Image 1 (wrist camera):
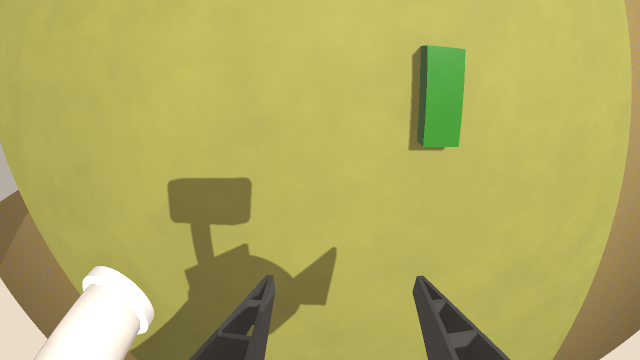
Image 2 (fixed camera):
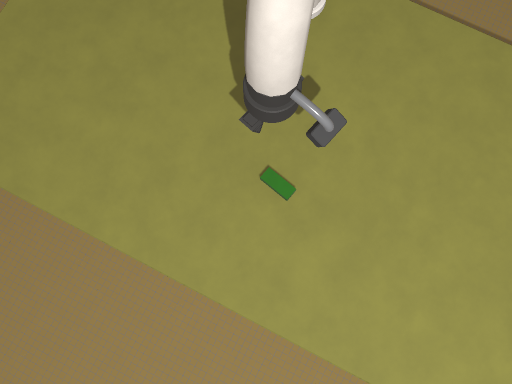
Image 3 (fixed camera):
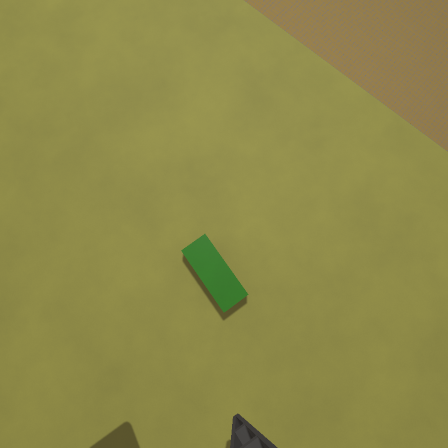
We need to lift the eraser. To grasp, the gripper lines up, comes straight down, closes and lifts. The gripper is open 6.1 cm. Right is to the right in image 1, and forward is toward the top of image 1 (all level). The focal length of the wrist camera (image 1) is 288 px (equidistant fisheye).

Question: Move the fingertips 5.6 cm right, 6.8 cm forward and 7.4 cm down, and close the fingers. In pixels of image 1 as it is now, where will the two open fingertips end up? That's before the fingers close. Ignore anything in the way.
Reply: (387, 98) and (480, 107)

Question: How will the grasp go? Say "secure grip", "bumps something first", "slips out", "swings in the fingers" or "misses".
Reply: secure grip
